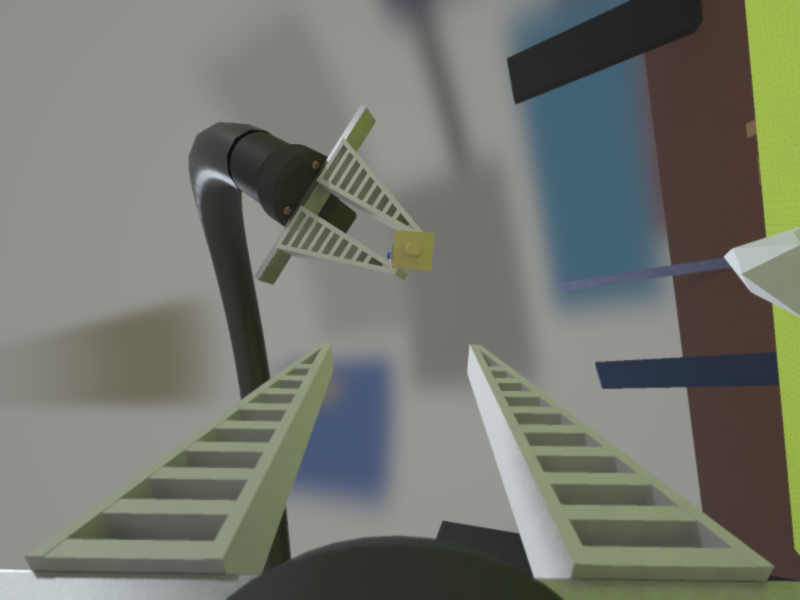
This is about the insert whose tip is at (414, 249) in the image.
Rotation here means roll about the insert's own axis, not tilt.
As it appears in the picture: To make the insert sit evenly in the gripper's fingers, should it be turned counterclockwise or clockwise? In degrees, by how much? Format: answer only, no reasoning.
Clockwise, 28.6°

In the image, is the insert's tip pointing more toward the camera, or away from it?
Toward
